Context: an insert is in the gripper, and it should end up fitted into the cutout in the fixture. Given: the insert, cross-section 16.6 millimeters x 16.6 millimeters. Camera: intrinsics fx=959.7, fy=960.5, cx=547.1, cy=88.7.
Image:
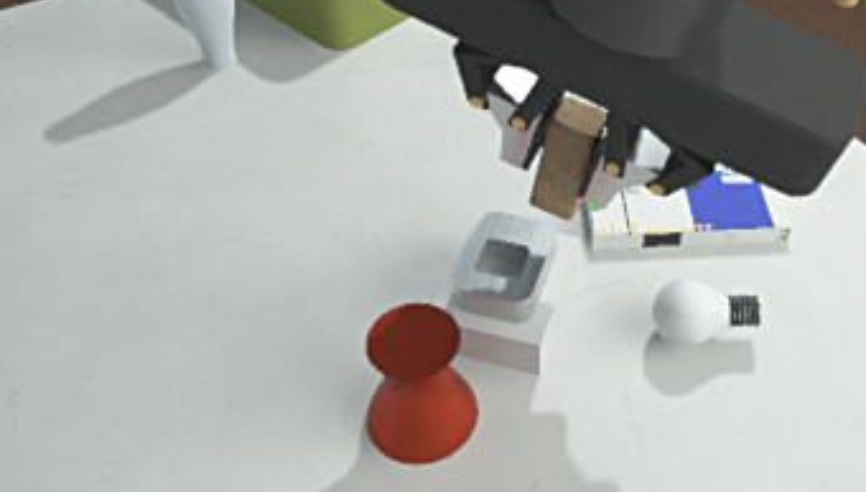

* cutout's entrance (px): (502, 258)
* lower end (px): (556, 200)
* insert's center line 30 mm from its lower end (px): (574, 135)
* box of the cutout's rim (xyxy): [471, 237, 531, 281]
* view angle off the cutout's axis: 43°
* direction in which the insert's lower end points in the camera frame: [-0.20, 0.79, 0.58]
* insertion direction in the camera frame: [0.00, 0.80, 0.61]
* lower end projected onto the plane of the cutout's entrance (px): (555, 237)
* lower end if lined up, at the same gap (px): (500, 221)
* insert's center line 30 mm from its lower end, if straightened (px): (557, 134)
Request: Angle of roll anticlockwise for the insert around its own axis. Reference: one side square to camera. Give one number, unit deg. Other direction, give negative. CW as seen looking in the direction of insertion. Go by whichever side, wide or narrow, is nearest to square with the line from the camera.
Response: -11
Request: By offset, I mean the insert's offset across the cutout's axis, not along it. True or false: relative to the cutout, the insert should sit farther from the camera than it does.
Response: False
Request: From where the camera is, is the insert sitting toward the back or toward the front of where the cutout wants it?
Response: back
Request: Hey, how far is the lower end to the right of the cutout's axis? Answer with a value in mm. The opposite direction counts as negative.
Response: 19.4
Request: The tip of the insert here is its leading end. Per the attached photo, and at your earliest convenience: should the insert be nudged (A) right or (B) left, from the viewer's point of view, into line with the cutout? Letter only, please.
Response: B
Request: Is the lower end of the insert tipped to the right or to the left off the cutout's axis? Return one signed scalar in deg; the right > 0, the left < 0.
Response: -11
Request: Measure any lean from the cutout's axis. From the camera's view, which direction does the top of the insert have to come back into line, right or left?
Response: Left
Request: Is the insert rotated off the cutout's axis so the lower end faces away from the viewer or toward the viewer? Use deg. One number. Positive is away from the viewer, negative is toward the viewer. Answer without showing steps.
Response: -1
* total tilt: 11°
